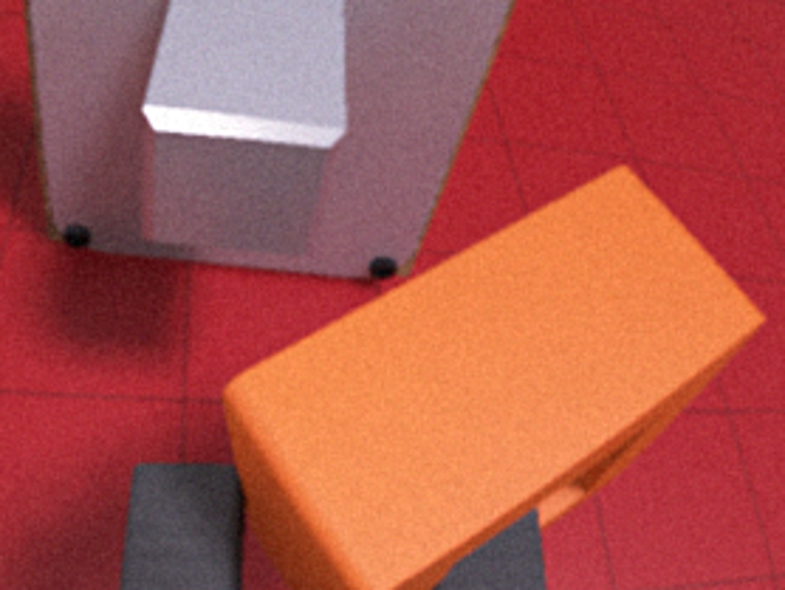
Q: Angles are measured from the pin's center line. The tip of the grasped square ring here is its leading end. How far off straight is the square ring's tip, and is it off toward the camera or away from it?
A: 6°, toward the camera
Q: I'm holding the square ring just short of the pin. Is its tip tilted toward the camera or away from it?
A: Toward the camera.
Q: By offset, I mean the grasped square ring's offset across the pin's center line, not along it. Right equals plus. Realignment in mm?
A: -21.2 mm
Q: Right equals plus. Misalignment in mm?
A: 21.2 mm
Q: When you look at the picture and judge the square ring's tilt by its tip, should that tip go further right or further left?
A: The tip should go further right.
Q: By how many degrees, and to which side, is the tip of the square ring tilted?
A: 33° to the left
